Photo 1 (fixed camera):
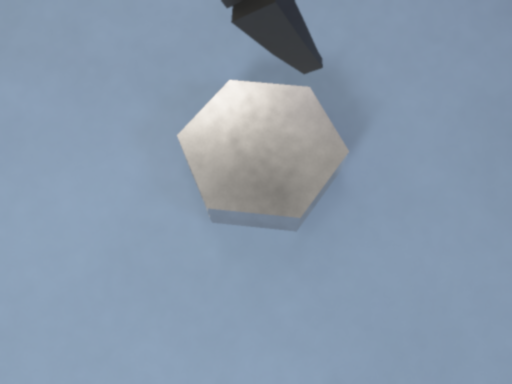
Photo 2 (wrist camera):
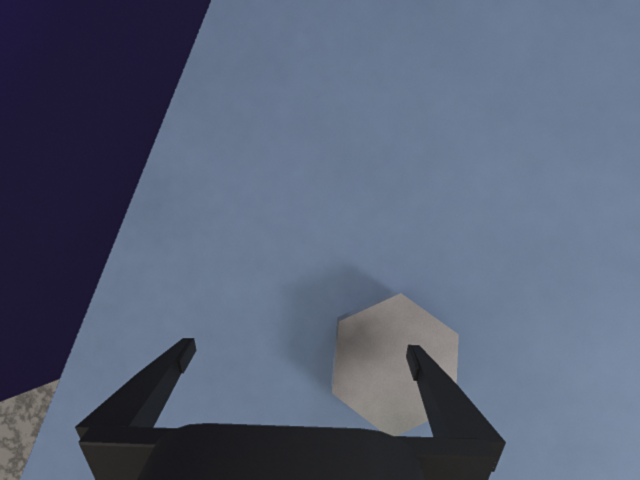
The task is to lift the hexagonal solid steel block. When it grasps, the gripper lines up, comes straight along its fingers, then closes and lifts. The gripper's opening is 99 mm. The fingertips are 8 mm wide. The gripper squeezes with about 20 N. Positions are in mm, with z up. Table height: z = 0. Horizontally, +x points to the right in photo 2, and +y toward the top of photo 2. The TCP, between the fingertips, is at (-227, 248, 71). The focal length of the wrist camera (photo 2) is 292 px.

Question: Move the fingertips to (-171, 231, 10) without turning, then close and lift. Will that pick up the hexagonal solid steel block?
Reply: Yes

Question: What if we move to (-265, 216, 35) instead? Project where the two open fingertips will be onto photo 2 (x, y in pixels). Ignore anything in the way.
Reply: (156, 386) and (325, 391)

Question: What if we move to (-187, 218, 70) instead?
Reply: (279, 410) and (495, 418)

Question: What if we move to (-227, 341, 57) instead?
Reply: (215, 167) and (393, 171)

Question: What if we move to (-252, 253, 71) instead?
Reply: (144, 333) and (353, 339)

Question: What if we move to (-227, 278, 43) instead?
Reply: (219, 280) and (390, 285)

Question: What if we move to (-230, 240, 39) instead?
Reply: (215, 346) and (386, 351)

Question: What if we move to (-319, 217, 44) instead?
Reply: (50, 391) and (227, 397)

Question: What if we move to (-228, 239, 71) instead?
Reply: (193, 365) and (406, 372)
